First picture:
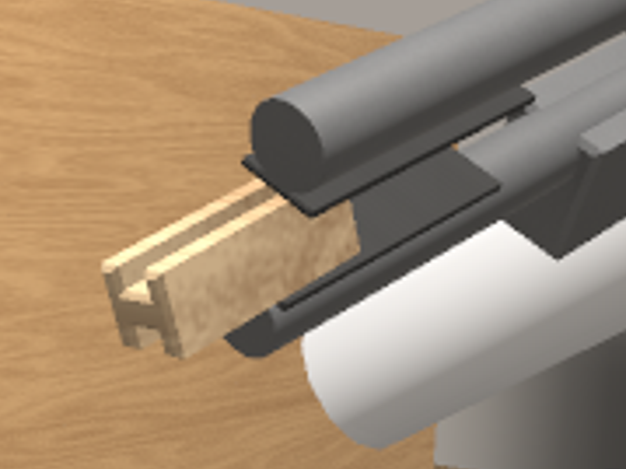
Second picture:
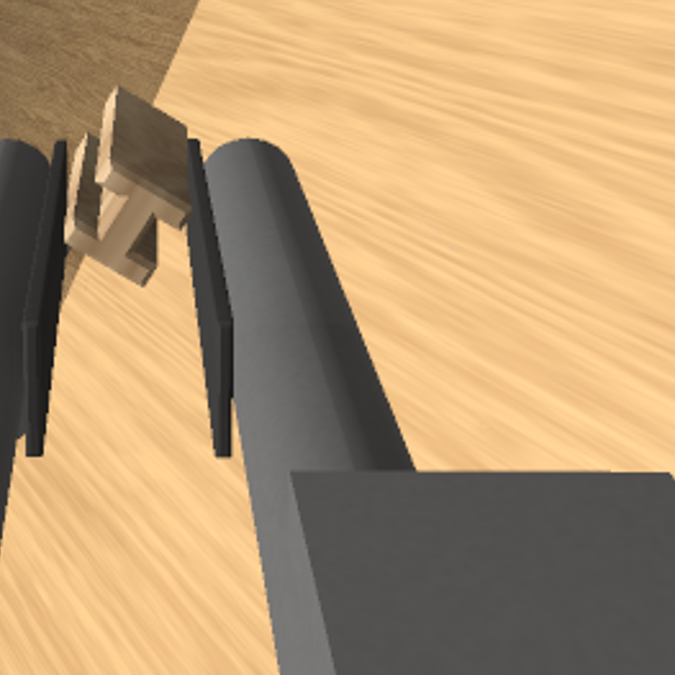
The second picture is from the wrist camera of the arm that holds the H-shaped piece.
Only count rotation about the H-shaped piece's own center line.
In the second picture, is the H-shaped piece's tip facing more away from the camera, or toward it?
Away

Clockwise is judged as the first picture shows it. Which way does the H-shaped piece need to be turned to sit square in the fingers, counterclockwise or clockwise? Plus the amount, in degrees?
Clockwise, 31.4°

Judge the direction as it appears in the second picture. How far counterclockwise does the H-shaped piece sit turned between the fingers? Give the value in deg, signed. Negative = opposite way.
-31.4
